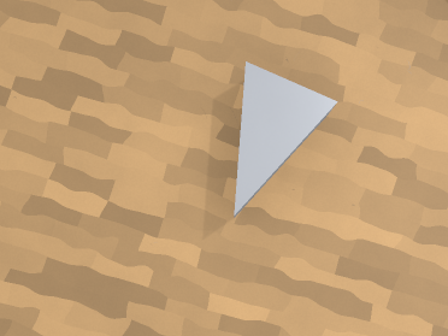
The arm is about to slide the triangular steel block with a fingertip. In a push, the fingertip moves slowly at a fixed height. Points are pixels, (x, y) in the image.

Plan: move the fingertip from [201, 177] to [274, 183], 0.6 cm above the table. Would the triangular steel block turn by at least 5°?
Yes.

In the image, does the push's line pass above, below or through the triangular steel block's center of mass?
Below it

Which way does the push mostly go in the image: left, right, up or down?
right
